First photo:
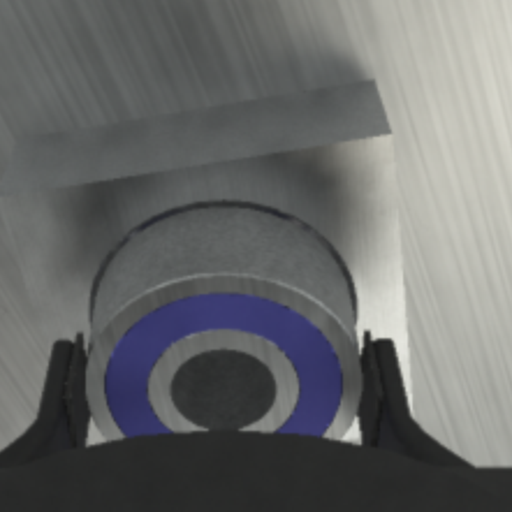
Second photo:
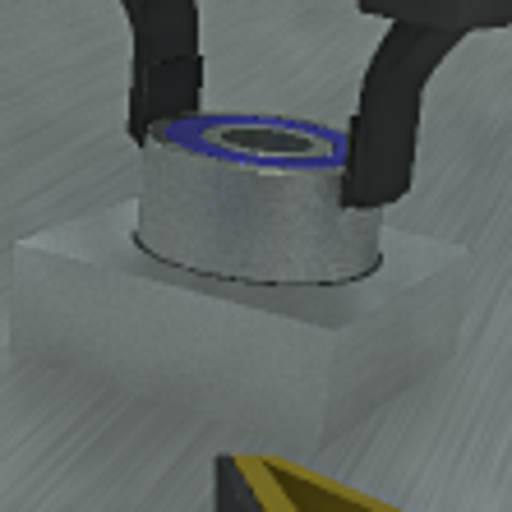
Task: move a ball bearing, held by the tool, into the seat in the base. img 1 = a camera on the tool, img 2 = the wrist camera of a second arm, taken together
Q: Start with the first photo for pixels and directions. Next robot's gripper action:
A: It's lined up and straight, so guide it straight in.
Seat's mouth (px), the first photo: [223, 318]
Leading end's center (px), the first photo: [223, 319]
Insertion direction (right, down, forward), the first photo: [0.01, -0.60, 0.80]
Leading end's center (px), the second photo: [257, 243]
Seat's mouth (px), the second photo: [257, 244]
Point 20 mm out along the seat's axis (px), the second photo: [269, 127]
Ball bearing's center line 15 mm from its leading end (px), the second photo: [266, 155]
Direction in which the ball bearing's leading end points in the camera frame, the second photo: [-0.05, 0.91, 0.41]
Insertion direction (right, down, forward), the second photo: [-0.05, 0.91, 0.41]
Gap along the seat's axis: 0.1 mm
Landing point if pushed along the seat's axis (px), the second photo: [257, 244]
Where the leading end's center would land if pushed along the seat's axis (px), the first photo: [223, 318]
